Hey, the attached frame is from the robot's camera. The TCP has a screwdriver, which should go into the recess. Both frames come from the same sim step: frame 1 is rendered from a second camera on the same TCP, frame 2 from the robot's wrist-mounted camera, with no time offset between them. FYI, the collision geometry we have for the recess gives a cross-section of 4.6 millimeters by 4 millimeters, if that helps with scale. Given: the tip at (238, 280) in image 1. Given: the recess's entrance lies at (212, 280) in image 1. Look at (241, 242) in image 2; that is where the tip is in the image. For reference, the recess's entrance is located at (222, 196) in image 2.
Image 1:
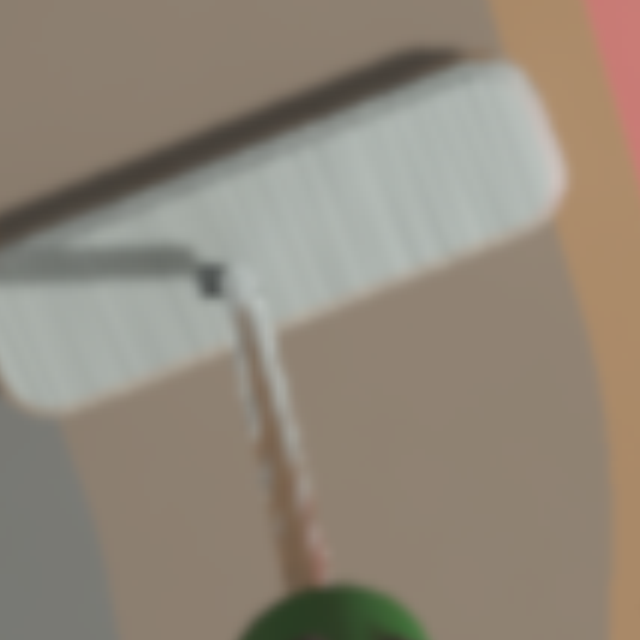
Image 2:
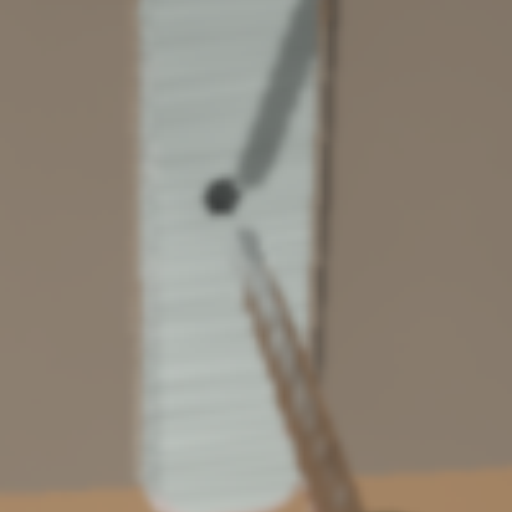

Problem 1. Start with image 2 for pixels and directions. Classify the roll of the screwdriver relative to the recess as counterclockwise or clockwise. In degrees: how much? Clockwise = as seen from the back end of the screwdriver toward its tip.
Can't tell exactly from this view: somewhere between 19° clockwise and 14° counterclockwise. I'd look again from closer, or from another side.
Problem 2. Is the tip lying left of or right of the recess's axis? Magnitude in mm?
Right, 1.0 mm
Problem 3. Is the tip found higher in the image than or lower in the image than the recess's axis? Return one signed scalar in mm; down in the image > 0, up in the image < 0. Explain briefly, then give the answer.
Tip at (241, 242), recess at (222, 196)
Gap along the axis ≈ 5.8 mm
Pushed straight in, it lands at (227, 227)
Its miss has a component of 31.0 px down in the image
Scale that way ≈ 9.41 px/mm
Offset = 31.0 / 9.41 = 3.3 mm
Answer: +3.3
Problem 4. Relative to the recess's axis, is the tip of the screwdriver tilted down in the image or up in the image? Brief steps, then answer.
Tip at (241, 242)
50 mm back along its center line: (320, 460)
If it were straight, that would be at (403, 416)
The difference has a component of 45.0 px down in the image
At about 11.46 px/mm, that's 45.0 / 11.46 = 3.9 mm
Its back end leans asin(3.9 / 50) = 4° that way, so its tip points up in the image
Answer: Up
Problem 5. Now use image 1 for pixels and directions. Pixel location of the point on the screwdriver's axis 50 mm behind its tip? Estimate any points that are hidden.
(293, 517)
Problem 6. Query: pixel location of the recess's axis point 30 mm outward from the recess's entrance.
(201, 377)
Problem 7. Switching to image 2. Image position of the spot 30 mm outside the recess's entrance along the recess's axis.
(305, 282)
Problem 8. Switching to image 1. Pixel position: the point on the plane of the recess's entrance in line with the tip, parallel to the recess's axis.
(239, 264)
